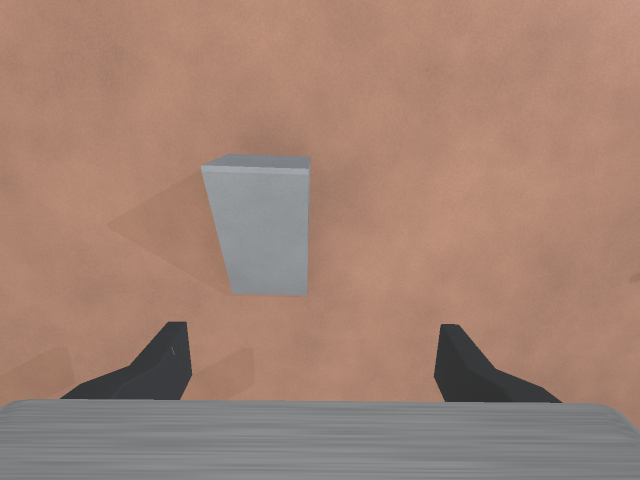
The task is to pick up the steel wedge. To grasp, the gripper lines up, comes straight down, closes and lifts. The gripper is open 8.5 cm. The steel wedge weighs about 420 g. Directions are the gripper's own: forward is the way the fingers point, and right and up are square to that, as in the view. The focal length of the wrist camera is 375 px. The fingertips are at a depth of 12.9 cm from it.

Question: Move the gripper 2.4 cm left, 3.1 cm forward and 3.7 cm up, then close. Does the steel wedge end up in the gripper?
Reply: Yes

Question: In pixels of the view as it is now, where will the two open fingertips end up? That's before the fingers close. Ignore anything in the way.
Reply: (145, 218) and (363, 221)

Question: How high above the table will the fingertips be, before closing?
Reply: 2.7 cm

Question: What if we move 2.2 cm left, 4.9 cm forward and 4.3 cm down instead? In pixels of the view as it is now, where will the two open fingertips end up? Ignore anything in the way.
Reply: (184, 364) and (353, 366)

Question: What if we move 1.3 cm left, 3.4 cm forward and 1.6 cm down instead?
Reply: (188, 333) and (380, 335)

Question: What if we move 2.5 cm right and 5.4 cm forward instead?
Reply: (278, 283) and (454, 285)

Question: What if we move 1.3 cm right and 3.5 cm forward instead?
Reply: (245, 301) and (442, 303)
